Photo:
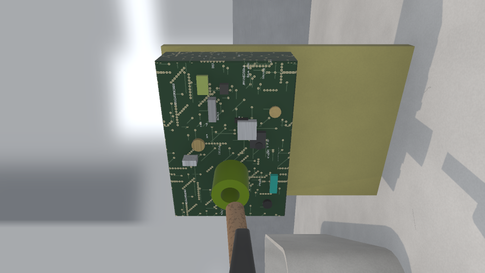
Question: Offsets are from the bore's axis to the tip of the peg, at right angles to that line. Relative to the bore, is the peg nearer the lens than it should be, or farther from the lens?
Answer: Nearer

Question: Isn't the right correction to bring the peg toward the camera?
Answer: No

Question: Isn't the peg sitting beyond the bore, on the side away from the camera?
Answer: No

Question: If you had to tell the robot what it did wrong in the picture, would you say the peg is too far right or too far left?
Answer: I'd say it's too far right.

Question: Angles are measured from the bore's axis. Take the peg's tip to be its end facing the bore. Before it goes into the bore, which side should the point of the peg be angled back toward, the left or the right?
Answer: It should be angled back toward the right.
